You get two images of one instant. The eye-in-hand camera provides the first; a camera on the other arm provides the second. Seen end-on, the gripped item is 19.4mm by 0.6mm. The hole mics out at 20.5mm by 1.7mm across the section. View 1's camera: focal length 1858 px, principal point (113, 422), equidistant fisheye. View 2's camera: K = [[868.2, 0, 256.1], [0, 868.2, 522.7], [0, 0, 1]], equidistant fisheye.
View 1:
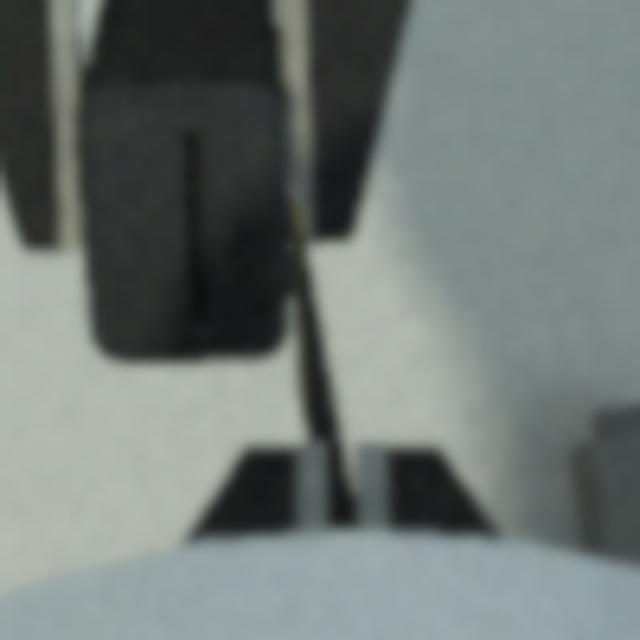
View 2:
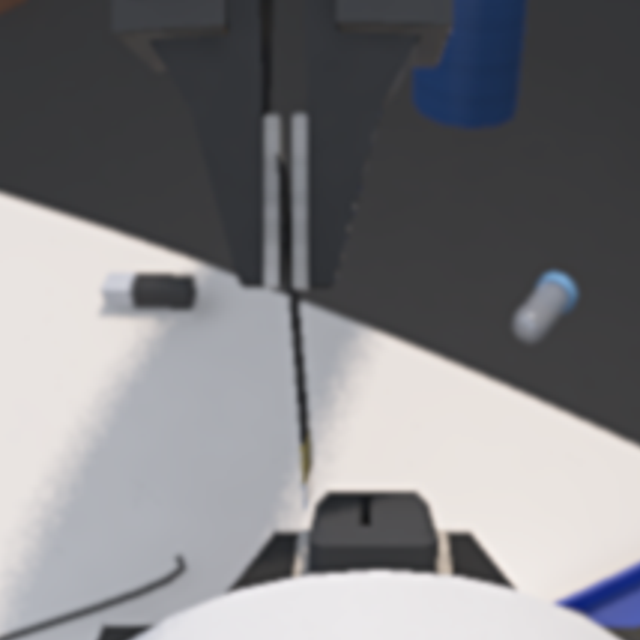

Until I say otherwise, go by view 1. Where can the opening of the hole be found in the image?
(197, 232)

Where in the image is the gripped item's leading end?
(295, 276)

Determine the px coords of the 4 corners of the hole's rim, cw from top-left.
(183, 132), (201, 131), (210, 327), (192, 327)

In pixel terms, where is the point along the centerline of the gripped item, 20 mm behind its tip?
(314, 387)

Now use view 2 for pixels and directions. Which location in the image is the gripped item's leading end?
(309, 496)

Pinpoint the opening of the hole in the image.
(365, 509)

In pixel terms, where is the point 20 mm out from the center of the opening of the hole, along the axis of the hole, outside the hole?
(364, 385)

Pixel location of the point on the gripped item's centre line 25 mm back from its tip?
(298, 346)

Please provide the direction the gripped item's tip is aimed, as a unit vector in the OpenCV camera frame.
[0.09, 0.97, 0.23]

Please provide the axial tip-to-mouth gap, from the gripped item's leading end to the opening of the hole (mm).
1

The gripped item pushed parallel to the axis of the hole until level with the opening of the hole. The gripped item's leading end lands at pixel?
(310, 502)

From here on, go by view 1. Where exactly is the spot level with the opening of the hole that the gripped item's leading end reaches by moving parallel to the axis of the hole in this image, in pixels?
(295, 272)

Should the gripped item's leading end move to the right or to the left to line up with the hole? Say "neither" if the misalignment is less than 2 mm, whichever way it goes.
left

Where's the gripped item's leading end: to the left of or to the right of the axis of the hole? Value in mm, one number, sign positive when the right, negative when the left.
9

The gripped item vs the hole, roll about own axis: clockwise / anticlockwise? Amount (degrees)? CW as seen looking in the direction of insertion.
0°

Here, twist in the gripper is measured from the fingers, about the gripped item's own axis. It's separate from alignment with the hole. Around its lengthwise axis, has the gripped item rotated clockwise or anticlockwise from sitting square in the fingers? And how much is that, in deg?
0°

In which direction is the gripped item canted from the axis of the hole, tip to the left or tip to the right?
left

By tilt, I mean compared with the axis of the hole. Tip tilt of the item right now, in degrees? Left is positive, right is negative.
+3°

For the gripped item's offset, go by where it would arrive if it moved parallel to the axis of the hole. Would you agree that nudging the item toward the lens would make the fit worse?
No

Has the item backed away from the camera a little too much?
Yes

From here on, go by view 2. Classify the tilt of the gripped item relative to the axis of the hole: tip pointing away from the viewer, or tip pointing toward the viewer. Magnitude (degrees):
2° toward
